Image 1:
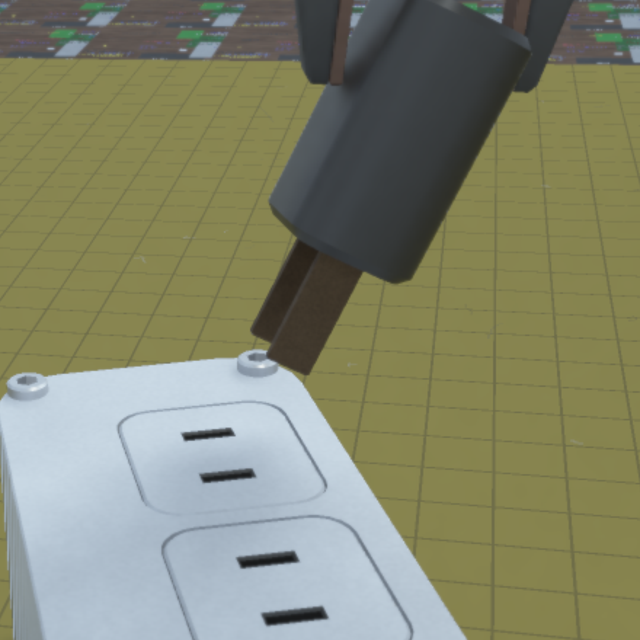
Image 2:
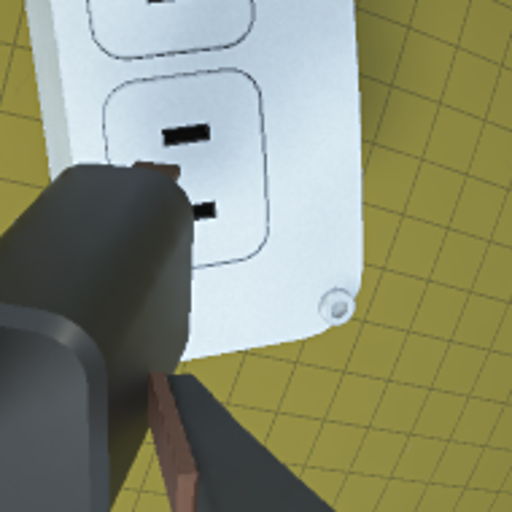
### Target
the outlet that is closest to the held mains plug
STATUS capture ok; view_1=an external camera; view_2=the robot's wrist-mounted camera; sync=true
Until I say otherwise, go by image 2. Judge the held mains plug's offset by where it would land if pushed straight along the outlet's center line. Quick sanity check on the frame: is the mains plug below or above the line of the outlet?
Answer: Below
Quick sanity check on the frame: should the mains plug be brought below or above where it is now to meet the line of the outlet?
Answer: Above
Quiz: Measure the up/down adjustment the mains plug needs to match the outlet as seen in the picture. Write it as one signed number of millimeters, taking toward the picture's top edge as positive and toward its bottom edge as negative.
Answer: +1 mm
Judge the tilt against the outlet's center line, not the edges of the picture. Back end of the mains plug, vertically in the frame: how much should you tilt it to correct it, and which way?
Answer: 10°, up
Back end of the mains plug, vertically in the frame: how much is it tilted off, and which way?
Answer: 10°, down
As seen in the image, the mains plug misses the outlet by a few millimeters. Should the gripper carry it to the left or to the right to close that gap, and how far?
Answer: To the right, 8 mm
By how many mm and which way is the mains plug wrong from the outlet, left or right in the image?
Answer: 8 mm left
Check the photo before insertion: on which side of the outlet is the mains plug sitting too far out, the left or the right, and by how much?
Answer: The left, 8 mm
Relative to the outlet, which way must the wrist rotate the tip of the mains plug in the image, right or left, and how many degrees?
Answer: Left, 28 degrees
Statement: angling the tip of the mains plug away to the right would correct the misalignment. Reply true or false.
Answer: false
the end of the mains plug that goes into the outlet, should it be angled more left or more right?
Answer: left
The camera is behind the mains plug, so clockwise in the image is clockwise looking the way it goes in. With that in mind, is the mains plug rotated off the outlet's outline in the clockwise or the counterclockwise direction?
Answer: It's rotated off in the clockwise direction.
